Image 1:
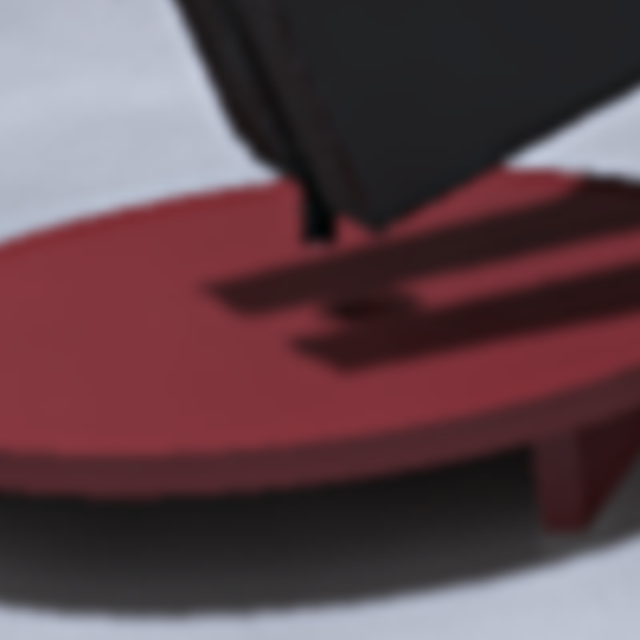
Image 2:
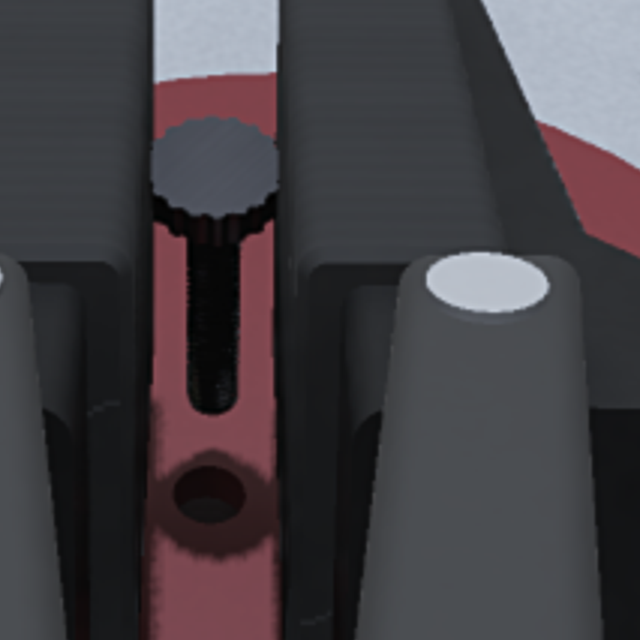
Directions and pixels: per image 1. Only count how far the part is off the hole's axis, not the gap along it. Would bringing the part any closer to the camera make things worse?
Yes

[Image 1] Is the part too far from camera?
No

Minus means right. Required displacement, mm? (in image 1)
-2.2 mm

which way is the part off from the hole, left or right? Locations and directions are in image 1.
left

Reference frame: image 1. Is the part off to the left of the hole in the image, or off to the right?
It's off to the left.
